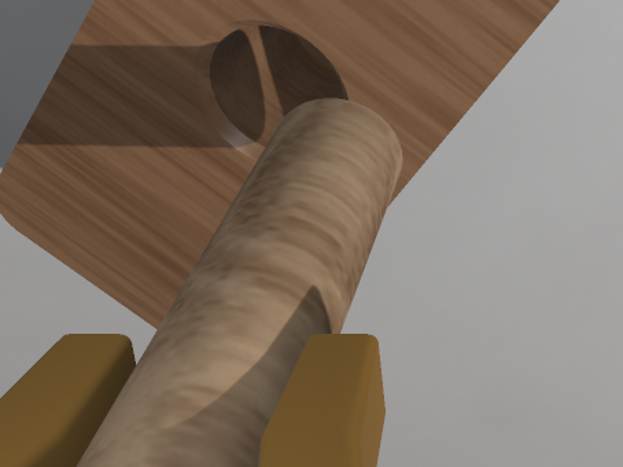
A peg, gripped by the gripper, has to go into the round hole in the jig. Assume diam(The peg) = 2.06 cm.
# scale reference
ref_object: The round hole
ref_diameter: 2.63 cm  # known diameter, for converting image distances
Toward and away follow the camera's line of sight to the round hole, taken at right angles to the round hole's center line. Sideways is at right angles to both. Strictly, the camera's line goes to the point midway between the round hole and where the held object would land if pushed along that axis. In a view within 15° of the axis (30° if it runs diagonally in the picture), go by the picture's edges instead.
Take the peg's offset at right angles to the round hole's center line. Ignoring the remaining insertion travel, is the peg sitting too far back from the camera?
No.
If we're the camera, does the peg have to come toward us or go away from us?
away from us
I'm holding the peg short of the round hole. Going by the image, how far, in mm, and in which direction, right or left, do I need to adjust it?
14.4 mm, left
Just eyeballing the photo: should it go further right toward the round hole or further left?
It should go further left.
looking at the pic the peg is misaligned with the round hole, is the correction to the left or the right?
to the left
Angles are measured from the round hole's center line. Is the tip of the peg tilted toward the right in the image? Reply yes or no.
no
